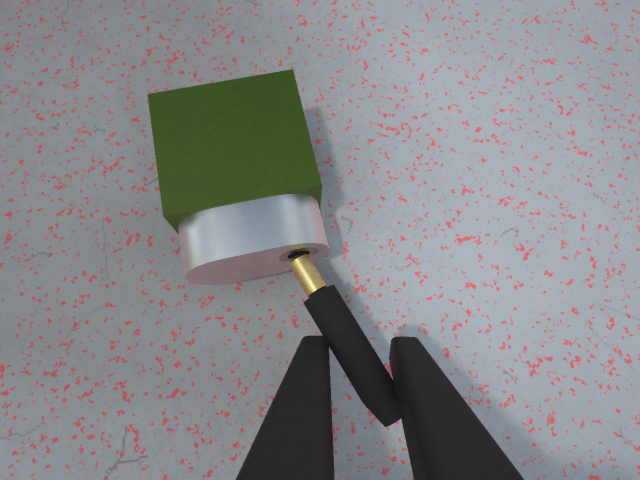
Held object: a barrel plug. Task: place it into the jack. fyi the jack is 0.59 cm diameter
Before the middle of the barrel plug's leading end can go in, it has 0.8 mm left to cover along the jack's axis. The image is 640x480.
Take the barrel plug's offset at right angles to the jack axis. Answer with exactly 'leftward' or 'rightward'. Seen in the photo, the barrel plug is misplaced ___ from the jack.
leftward
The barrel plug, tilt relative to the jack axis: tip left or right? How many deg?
18° left
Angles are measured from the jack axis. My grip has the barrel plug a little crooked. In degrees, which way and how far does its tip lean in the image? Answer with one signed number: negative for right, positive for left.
18°
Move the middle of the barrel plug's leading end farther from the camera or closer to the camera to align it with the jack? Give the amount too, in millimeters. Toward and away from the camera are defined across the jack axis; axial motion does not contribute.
0.4 mm farther
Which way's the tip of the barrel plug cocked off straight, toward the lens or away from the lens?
Toward
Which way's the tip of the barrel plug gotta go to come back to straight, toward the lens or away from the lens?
Away
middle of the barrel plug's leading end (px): (296, 257)
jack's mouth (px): (298, 254)
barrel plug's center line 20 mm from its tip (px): (337, 325)
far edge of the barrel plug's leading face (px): (297, 259)
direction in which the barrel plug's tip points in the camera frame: [-0.52, -0.83, 0.23]
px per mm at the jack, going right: 3.9
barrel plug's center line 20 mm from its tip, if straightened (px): (313, 335)
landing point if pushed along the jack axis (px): (296, 254)
